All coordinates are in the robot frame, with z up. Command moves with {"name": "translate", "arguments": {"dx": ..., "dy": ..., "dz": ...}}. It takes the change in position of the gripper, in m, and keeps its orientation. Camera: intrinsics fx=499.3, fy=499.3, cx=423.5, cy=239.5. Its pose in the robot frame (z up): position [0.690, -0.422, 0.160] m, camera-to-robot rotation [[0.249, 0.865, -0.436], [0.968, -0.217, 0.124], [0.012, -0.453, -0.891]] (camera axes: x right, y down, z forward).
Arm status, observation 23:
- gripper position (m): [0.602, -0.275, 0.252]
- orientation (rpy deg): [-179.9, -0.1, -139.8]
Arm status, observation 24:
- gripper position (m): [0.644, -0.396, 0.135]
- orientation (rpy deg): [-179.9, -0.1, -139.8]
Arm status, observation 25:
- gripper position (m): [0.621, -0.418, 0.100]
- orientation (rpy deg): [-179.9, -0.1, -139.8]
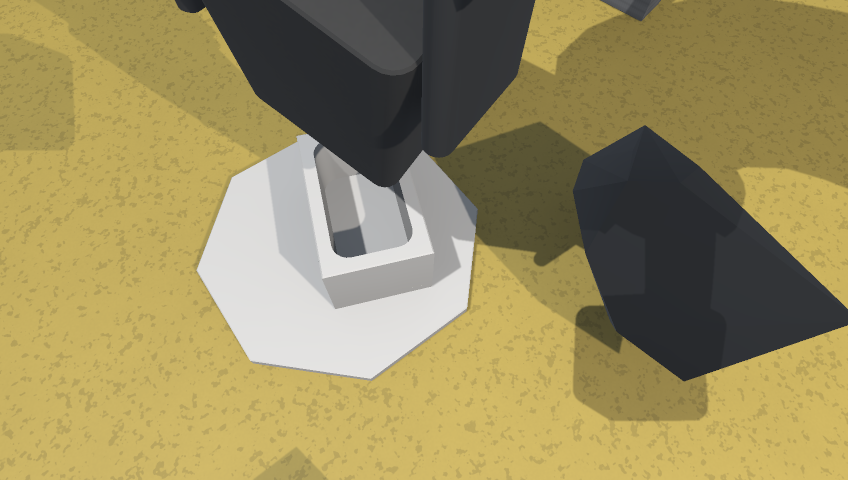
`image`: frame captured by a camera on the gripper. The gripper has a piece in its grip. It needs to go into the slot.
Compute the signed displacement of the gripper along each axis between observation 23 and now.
[0.019, -0.143, -0.152]
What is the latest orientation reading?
[-179.9, -0.1, -139.8]
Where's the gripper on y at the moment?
-0.418 m
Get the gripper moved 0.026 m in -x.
{"name": "translate", "arguments": {"dx": -0.026, "dy": 0.000, "dz": 0.000}}
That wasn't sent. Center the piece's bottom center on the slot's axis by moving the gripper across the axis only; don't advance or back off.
{"name": "translate", "arguments": {"dx": -0.002, "dy": 0.000, "dz": 0.000}}
